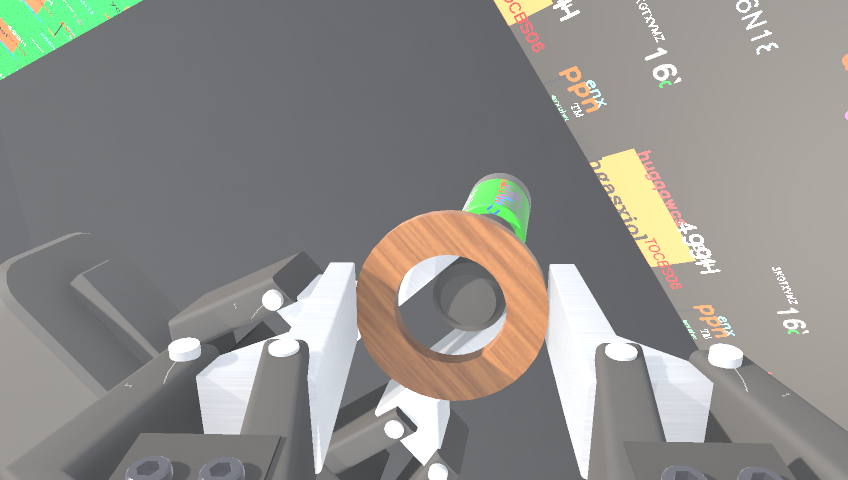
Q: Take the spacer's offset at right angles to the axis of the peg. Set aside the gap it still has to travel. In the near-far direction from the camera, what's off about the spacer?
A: It's too far from the camera.
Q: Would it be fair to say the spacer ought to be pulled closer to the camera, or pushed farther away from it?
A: pulled
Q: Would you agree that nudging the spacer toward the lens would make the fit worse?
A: No
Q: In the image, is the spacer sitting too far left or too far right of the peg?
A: Left
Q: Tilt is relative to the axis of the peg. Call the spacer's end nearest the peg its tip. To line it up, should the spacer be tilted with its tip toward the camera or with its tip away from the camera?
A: Tilt it 5° with its tip toward the camera.
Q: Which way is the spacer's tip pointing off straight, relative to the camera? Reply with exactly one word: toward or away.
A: away
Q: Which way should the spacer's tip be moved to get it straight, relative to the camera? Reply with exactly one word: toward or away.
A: toward
